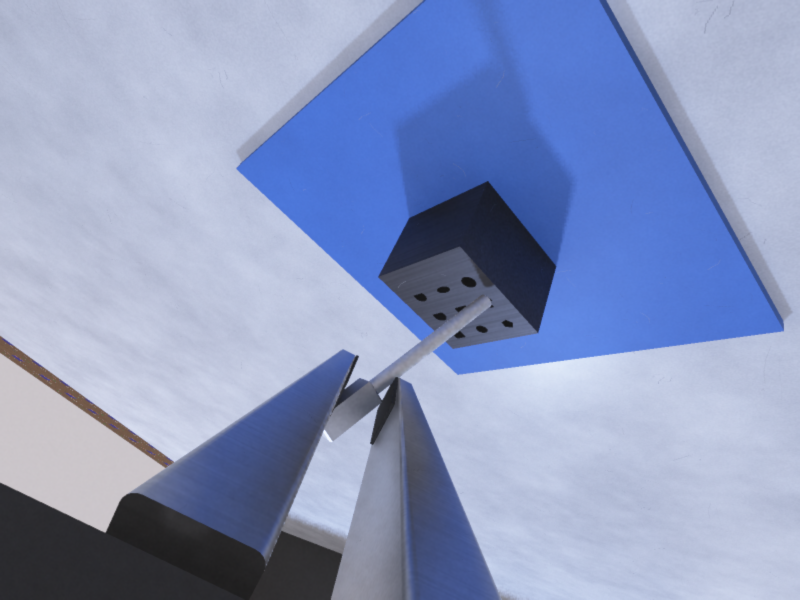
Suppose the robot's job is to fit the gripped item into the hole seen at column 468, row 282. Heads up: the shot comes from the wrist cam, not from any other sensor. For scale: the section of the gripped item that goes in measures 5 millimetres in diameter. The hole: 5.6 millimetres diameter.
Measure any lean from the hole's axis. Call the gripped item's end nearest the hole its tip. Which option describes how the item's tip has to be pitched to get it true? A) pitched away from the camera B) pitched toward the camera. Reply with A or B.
A

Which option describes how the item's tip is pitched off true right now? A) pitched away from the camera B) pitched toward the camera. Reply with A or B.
B

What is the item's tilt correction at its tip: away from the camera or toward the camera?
The tip needs 4° away from the camera.

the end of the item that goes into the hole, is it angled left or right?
right

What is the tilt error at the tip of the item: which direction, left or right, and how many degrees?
Right, 28°

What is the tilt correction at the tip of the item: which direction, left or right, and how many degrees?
Left, 28°

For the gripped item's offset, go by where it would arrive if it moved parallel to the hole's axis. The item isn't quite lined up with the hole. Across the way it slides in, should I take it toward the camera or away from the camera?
toward

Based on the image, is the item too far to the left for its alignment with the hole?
No

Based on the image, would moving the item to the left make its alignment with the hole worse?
No

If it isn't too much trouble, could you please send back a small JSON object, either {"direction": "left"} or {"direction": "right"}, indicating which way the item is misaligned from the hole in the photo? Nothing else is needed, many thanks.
{"direction": "right"}
